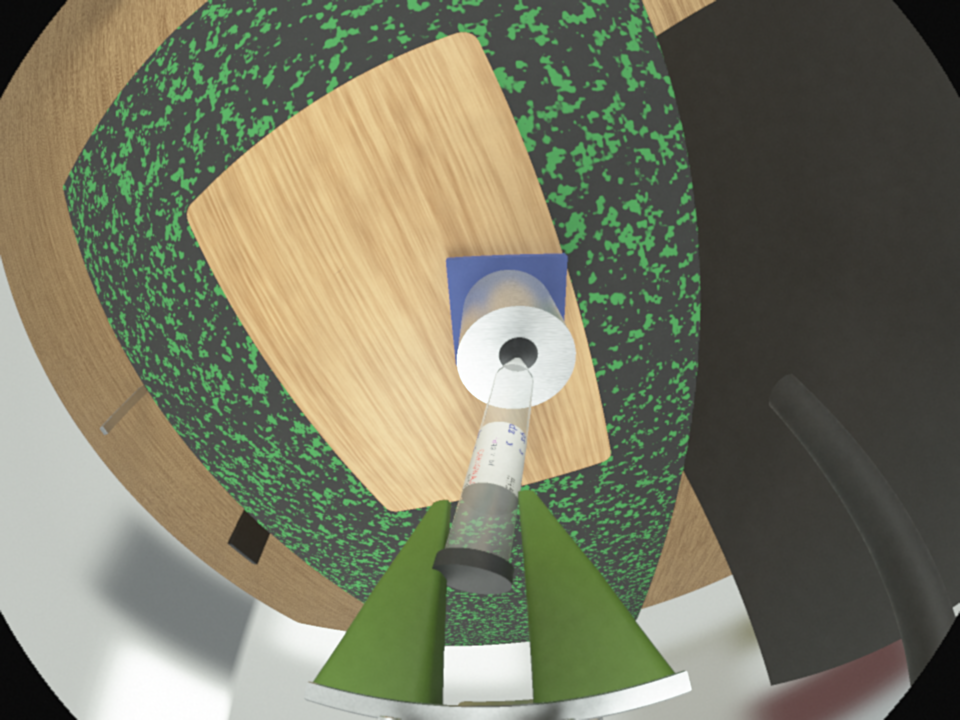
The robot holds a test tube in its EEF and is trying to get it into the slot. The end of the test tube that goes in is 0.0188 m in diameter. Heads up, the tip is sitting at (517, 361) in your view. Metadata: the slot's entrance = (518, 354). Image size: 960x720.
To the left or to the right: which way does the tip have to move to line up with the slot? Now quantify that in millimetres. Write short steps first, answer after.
Tip at (517, 361), slot at (518, 354)
Gap along the axis ≈ 6.5 mm
Pushed straight in, it lands at (516, 355)
Its miss has a component of 2.1 px to the left
Scale that way ≈ 1.9 px/mm
Offset = 2.1 / 1.9 = 1.1 mm
Answer: Right, 1.1 mm
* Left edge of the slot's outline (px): (498, 358)
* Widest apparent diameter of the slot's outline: 40 px
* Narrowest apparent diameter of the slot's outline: 34 px
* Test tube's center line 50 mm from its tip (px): (504, 429)
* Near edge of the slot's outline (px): (515, 337)
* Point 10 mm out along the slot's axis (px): (520, 364)
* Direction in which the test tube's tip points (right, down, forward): [0.19, -0.52, 0.83]
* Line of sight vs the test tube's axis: 33°
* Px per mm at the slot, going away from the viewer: 1.6
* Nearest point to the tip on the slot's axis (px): (519, 361)
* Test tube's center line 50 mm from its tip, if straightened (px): (529, 428)
